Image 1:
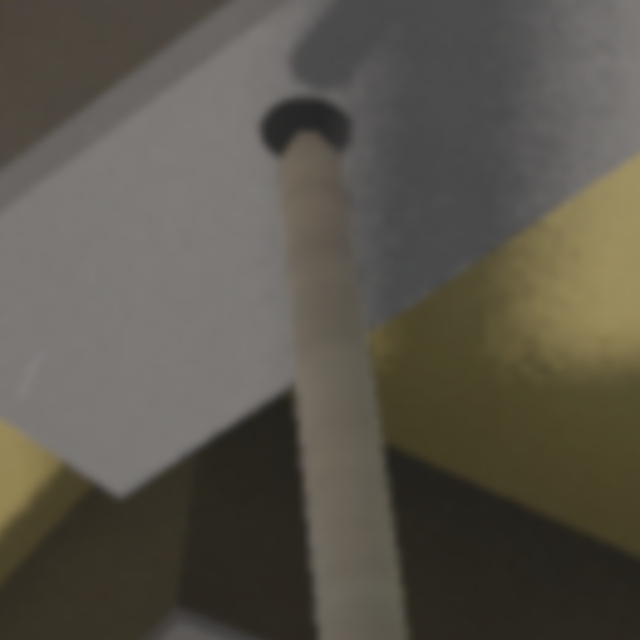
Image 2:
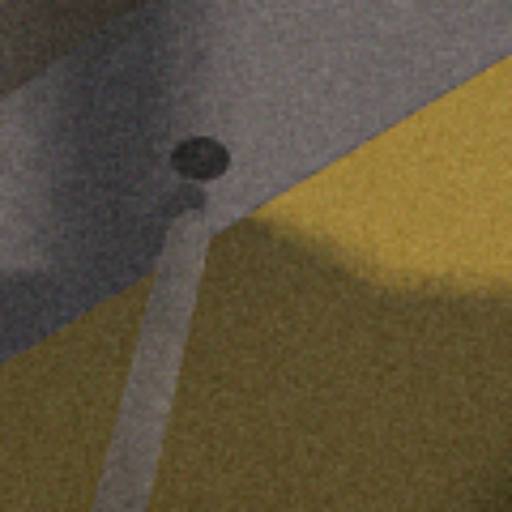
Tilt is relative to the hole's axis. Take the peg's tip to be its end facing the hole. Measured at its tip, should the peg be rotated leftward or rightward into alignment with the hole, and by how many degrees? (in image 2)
Leftward, 8°
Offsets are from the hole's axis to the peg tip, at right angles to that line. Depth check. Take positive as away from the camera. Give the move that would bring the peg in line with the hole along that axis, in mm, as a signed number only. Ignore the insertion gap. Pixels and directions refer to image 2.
-3.3
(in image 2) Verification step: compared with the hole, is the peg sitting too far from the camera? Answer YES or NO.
YES
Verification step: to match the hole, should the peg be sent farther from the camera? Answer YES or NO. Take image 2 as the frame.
NO
